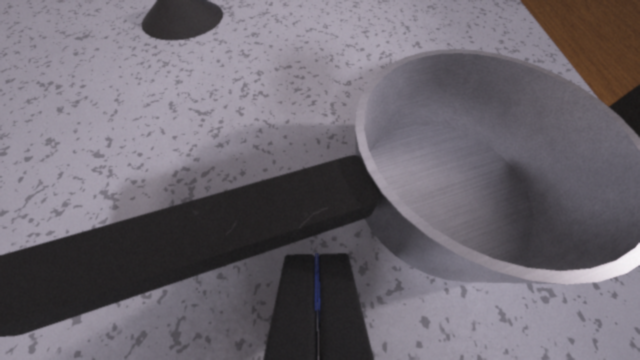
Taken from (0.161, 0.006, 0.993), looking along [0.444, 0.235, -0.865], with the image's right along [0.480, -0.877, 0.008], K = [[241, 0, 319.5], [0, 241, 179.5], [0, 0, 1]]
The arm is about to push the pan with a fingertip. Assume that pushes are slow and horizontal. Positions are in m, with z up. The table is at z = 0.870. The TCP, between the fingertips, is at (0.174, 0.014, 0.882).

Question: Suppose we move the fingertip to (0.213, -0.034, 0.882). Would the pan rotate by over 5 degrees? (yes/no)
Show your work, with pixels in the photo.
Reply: The push goes from (317, 277) to (451, 252).
In the photo, it goes mostly right.
The center of mass is at (439, 178). Projected to the push's height, it's at (433, 185).
The push's line passes below the center of mass.
Pushing right, below the center of mass, turns it counterclockwise.
Answer: yes
